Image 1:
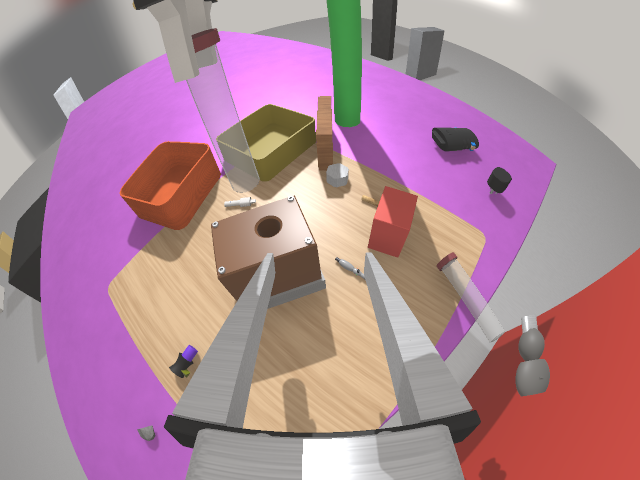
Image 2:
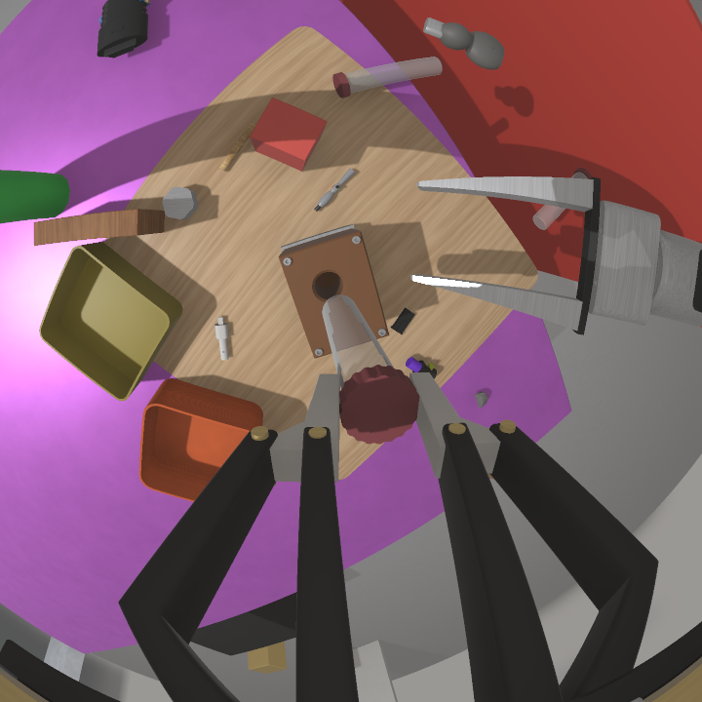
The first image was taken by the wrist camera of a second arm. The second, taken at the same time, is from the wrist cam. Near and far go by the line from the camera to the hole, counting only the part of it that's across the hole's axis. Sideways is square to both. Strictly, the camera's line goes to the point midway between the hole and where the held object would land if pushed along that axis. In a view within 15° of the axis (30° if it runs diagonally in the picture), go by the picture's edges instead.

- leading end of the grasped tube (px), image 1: (246, 183)
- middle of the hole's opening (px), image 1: (268, 226)
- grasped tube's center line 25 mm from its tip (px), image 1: (235, 157)
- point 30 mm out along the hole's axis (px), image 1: (260, 203)
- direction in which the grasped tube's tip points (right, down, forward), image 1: [0.09, 0.55, 0.83]
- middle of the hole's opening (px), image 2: (329, 286)
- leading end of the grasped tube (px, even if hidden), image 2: (339, 311)
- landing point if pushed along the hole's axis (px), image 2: (333, 291)
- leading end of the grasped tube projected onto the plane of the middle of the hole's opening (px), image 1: (263, 229)
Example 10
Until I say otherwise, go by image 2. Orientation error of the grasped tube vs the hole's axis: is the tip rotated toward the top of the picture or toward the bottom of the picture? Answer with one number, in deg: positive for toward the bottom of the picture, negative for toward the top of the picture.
-1
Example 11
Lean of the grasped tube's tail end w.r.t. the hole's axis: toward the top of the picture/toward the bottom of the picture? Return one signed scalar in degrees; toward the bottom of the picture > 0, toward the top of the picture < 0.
1
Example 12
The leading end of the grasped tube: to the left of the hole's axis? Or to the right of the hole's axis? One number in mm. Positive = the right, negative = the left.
3
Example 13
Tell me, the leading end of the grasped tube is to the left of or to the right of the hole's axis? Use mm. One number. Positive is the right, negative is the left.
3
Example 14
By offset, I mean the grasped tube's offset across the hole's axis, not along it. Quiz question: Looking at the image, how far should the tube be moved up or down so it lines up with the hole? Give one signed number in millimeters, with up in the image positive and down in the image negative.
+4 mm
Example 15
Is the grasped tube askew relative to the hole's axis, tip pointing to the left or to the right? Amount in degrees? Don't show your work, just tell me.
2 deg left
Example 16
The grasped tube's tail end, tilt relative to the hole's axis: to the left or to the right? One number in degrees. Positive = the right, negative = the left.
2
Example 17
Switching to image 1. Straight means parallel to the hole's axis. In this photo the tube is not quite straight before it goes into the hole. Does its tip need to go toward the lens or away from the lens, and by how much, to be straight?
Toward the lens, 2°
